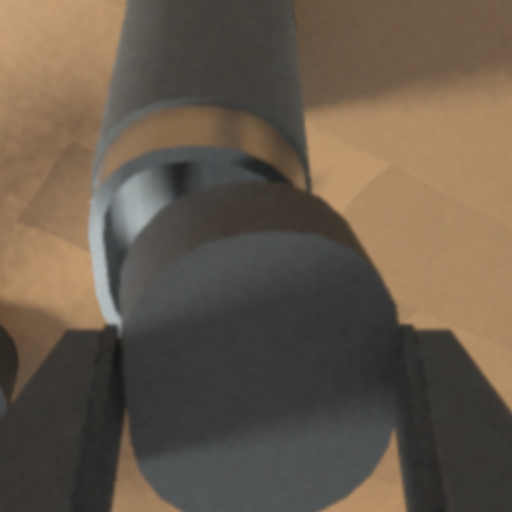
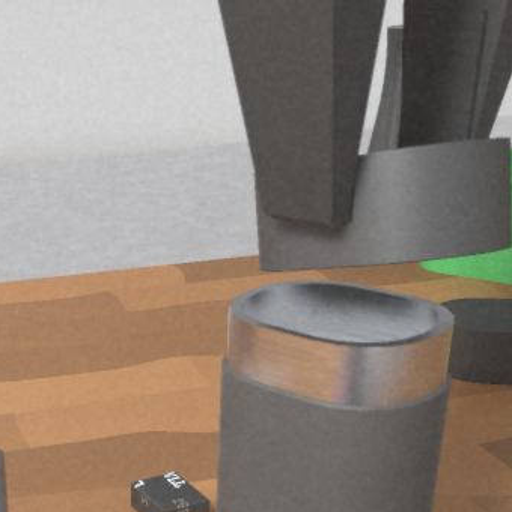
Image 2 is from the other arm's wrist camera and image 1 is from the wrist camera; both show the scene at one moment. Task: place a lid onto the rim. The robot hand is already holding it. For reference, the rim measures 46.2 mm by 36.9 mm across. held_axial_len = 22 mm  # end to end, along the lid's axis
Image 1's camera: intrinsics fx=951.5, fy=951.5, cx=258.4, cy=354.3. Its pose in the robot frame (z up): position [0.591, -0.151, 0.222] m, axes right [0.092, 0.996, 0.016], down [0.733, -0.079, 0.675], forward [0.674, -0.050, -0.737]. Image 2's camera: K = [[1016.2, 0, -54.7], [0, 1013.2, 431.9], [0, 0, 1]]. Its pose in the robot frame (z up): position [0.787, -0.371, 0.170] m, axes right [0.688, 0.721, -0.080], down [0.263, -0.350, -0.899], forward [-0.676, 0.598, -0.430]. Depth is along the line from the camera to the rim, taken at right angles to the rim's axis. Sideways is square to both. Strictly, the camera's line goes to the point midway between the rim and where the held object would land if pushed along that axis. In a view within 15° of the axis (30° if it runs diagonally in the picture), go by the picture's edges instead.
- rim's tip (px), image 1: (200, 265)
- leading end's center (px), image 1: (245, 324)
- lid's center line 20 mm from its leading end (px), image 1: (263, 385)
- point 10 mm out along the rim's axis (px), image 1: (199, 302)
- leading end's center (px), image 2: (379, 258)
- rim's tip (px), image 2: (337, 310)
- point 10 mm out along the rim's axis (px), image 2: (341, 266)
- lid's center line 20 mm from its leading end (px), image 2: (376, 163)
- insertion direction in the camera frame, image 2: [0.08, 0.90, 0.43]
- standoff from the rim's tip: 10.6 mm
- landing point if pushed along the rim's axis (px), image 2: (374, 305)
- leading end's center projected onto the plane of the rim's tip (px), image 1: (244, 284)
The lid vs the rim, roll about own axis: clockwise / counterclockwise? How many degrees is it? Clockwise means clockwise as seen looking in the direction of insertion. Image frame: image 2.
counterclockwise, 1°
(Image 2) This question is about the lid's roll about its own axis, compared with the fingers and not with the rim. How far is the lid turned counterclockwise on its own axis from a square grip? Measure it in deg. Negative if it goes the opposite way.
1
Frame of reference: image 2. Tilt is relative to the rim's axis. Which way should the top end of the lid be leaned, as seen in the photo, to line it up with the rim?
Right
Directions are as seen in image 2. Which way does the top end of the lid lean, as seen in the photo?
Left
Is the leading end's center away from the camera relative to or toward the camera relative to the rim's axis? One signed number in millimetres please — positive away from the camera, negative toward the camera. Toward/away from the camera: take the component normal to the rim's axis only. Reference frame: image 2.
4.3
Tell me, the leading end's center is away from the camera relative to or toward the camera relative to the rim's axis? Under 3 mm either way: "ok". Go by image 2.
away
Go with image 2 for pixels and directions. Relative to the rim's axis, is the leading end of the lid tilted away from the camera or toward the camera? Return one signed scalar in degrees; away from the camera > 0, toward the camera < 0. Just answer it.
-13
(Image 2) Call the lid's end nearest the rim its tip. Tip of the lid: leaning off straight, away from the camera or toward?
Toward
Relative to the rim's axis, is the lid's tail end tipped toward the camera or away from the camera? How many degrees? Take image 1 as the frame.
toward, 14°
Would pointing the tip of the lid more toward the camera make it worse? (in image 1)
No
